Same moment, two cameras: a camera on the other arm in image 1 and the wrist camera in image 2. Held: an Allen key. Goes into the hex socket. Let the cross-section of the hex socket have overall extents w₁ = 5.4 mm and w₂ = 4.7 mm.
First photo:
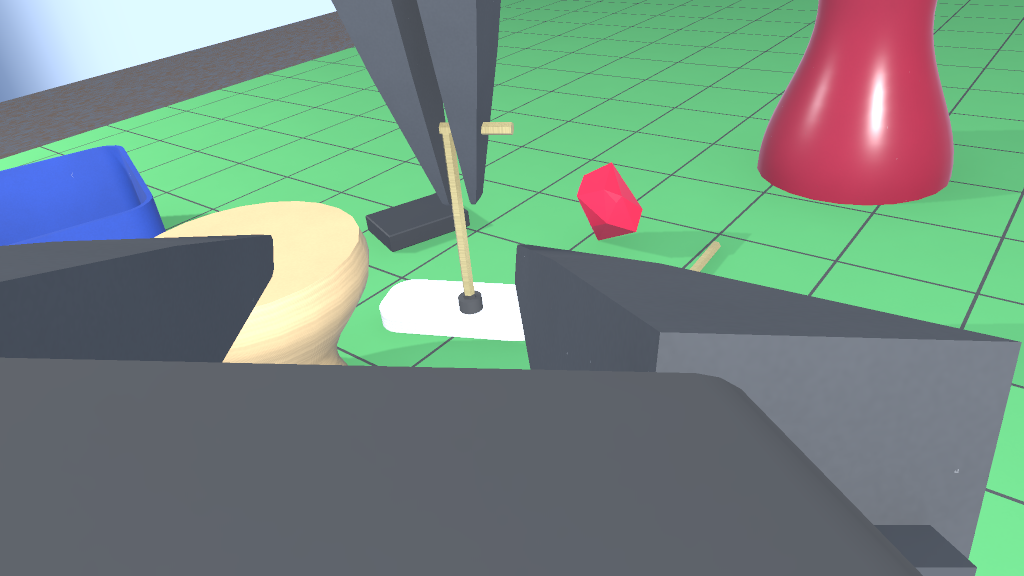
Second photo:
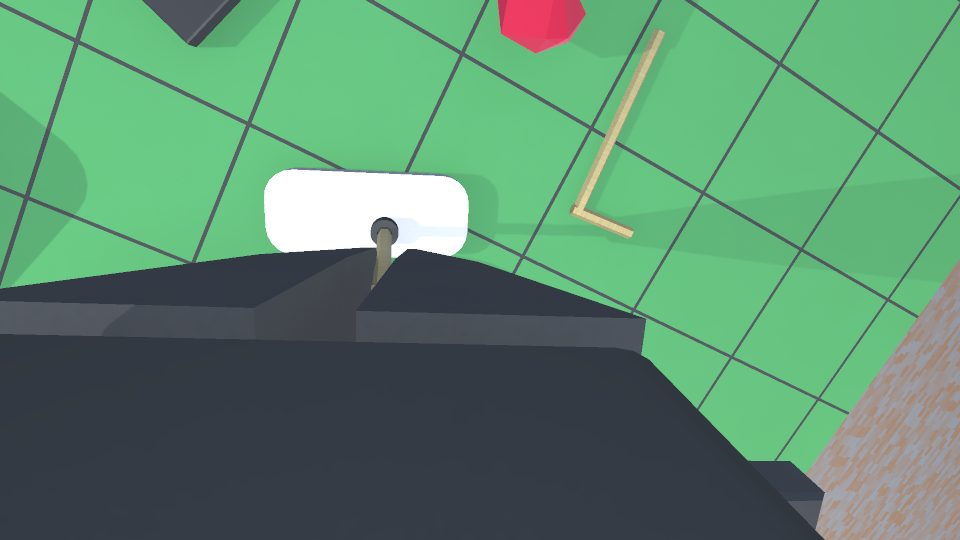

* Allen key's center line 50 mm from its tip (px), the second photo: (382, 271)
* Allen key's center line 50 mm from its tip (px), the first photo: (454, 181)
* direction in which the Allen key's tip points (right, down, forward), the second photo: [-0.15, -0.28, 0.95]
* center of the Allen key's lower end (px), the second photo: (384, 234)
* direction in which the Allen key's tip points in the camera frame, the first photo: [0.09, 0.86, 0.51]
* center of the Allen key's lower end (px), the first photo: (469, 293)
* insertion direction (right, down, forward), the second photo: [-0.15, -0.29, 0.94]
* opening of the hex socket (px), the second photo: (384, 233)
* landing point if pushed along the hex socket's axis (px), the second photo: (384, 233)
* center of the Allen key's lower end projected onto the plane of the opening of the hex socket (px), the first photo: (469, 296)
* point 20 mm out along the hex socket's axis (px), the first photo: (463, 254)
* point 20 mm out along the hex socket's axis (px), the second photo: (383, 246)
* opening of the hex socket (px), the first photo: (469, 296)
